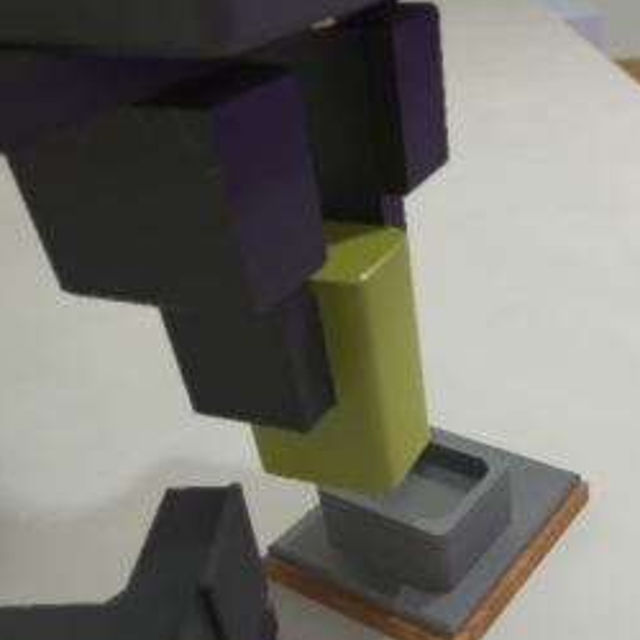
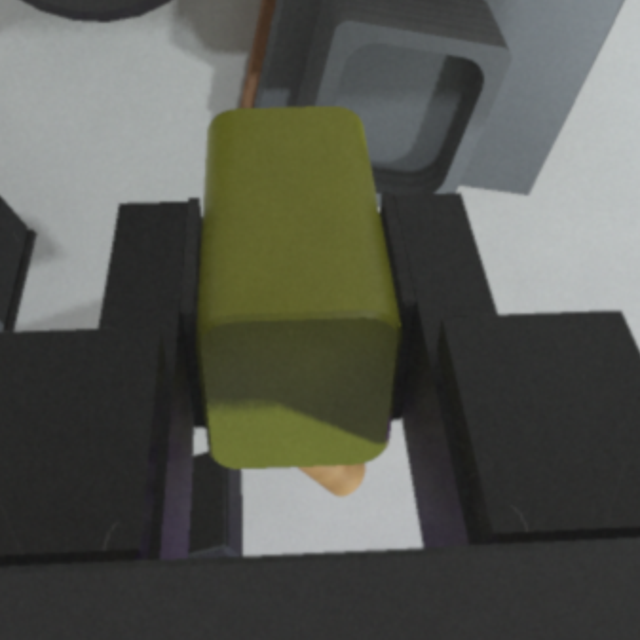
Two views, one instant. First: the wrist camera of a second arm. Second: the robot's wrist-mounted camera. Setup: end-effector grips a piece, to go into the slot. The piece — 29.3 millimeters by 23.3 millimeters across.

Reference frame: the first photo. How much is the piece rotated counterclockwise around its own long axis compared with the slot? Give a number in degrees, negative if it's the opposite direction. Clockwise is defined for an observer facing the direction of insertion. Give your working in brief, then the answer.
Across its leading end, its midline runs from (286, 440) to (411, 463)
Matched to the slot, that would run from (295, 432) to (404, 472)
So it's rolled about 12° counterclockwise
=> 12

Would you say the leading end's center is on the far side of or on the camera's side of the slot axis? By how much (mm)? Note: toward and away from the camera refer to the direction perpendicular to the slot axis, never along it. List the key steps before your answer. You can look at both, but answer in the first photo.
The first photo: leading end at (347, 451), slot at (413, 473)
The second photo: leading end at (285, 184), slot at (397, 126)
Let g be the gap along the axis, d the offset away from the first photo's camera, and s the offset to the right in the first photo
s ≈ -13.4 mm
In the first photo it looks 5.9 mm out along the axis: 0.79 g + 0.61 d + 0.03 s = 5.9
In the second photo it looks -18.9 mm across the axis (right is positive): 0.97 d + 0.26 s = -18.9
Solving: g = 20.2 mm, d = -15.9 mm
=> Camera's side, 15.9 mm
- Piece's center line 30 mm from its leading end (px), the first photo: (320, 314)
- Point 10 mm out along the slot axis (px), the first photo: (409, 438)
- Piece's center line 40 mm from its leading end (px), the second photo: (298, 386)
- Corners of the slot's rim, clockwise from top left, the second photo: (351, 38), (493, 62), (436, 202), (310, 184)
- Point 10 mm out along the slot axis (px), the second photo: (405, 159)
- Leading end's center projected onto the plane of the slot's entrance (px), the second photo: (281, 113)
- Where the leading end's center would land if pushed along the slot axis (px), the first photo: (362, 526)

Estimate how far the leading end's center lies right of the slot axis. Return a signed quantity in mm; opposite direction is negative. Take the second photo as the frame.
-19.8
